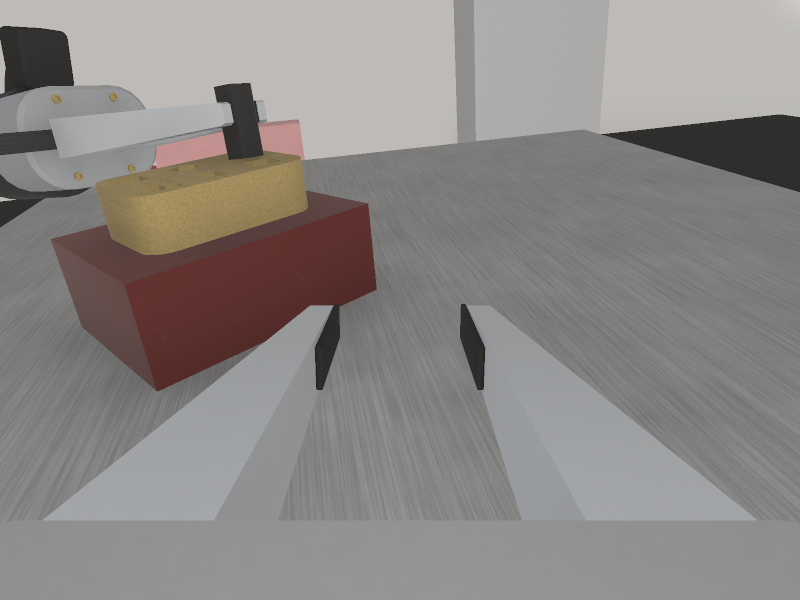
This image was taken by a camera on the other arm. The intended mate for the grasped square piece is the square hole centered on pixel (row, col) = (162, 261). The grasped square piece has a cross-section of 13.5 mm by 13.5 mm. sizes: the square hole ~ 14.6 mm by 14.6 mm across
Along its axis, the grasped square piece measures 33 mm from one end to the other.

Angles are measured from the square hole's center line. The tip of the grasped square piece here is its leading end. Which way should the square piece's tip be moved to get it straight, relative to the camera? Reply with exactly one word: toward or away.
away

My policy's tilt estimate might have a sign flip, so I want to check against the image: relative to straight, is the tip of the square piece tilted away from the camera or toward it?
The tip is tilted toward the camera.

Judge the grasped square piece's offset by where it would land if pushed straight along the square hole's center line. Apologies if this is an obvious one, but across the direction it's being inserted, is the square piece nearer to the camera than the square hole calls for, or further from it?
further

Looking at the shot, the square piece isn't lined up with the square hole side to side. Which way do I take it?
Right

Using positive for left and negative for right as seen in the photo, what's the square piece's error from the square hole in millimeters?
+7 mm

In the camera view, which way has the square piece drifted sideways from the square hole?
To the left
